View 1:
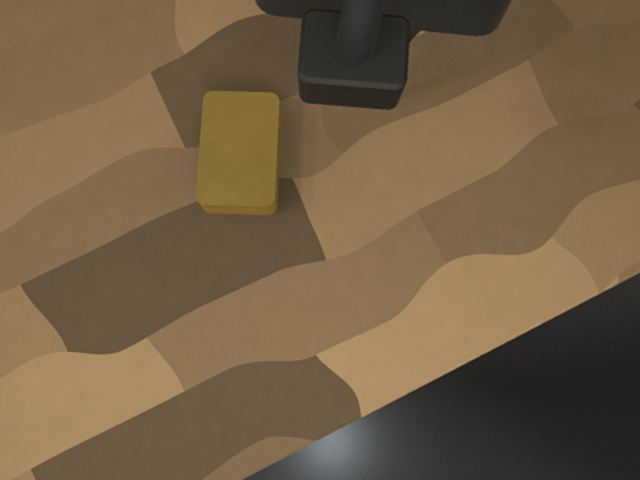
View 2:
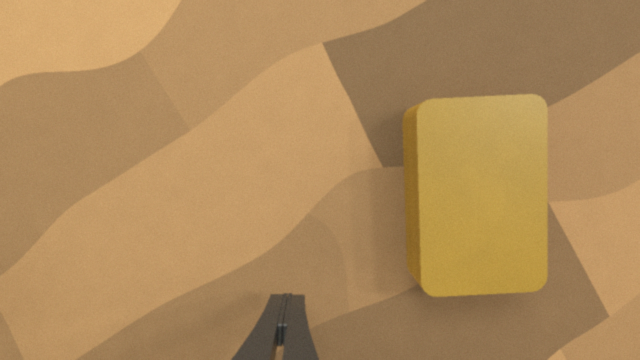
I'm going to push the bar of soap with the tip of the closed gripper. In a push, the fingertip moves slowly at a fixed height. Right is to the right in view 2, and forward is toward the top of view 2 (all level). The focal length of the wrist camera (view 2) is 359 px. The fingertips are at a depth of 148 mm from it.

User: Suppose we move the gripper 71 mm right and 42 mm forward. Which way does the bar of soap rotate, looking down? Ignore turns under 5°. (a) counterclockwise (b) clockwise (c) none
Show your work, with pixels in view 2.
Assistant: The push goes from (287, 302) to (462, 201).
In view 2, it goes mostly right.
The center of mass is at (470, 194). Projected to the push's height, it's at (476, 195).
The push's line passes through the center of mass.
Pushing right, through the center of mass, slides it with almost no turn.
Answer: c
